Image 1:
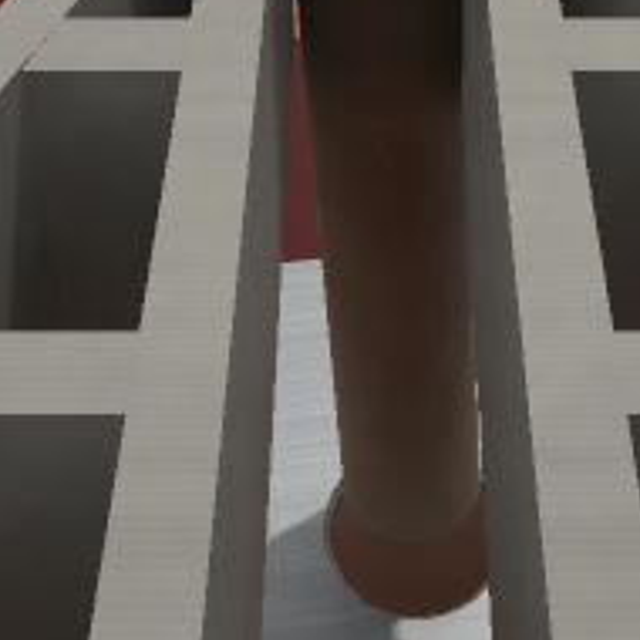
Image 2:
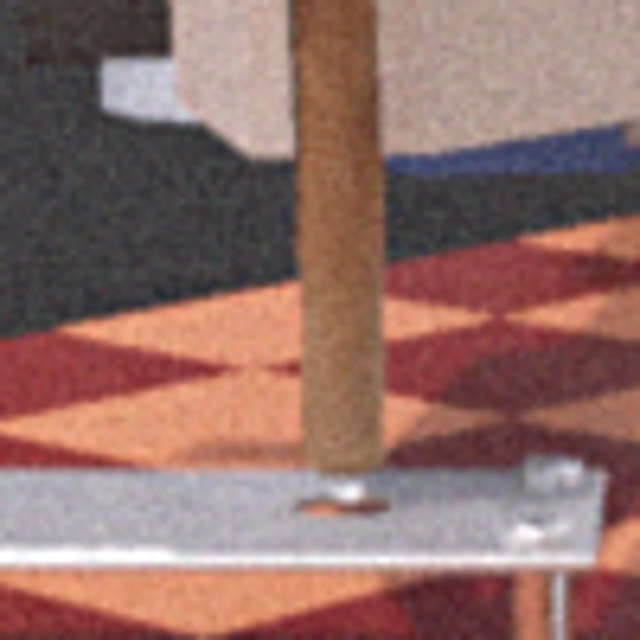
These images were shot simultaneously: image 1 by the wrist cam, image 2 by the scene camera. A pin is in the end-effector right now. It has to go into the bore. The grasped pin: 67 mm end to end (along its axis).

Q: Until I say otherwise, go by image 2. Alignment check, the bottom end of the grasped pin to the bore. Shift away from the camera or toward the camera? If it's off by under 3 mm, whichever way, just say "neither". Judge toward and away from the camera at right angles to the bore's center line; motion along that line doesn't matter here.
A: neither
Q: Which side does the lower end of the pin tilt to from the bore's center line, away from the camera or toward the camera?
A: away
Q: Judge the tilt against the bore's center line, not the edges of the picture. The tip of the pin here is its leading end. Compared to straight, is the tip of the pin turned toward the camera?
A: No
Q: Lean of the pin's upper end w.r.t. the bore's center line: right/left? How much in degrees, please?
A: right, 0.4°
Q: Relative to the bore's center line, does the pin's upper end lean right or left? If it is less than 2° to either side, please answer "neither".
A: neither
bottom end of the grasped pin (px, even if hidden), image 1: [412, 493]
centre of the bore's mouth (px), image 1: [415, 526]
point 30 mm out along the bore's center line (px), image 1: [409, 198]
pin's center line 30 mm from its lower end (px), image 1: [387, 110]
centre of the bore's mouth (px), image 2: [343, 503]
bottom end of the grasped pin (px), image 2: [344, 468]
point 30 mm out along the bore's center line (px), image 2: [337, 206]
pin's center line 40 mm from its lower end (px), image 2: [339, 76]
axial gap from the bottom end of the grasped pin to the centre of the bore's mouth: 4 mm
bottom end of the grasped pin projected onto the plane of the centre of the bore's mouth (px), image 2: [344, 503]
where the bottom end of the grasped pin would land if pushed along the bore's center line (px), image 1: [413, 526]
